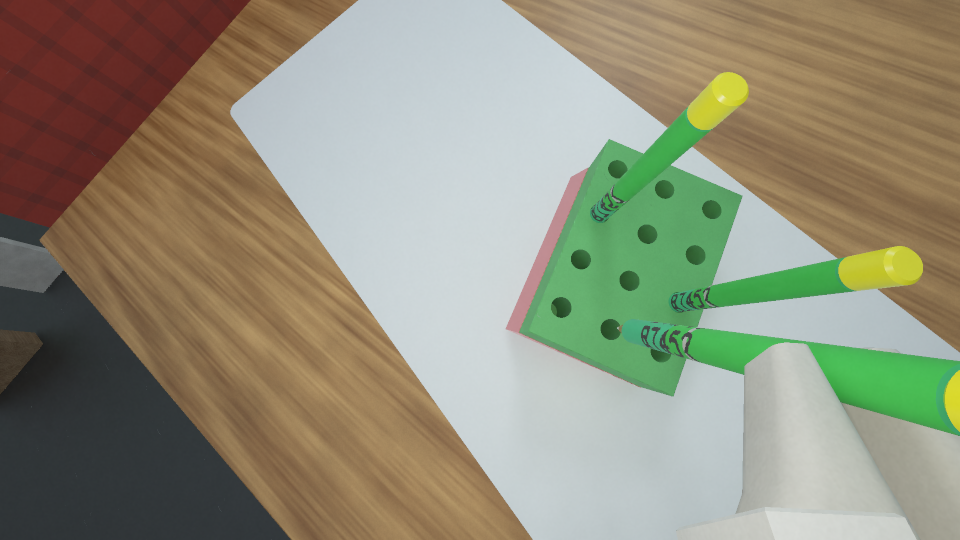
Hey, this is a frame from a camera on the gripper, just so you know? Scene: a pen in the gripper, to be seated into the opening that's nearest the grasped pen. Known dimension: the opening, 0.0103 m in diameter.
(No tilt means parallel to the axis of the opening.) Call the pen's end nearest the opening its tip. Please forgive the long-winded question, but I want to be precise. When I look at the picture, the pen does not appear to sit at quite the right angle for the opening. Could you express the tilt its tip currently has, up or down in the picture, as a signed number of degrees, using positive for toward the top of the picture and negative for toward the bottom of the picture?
+5°

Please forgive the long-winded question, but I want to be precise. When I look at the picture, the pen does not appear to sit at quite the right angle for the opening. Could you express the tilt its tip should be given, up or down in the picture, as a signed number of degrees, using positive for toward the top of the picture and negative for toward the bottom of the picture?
-5°

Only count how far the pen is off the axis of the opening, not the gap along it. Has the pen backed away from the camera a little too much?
No

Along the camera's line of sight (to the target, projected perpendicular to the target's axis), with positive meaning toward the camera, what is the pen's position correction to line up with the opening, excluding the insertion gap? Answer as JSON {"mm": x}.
{"mm": -3.7}
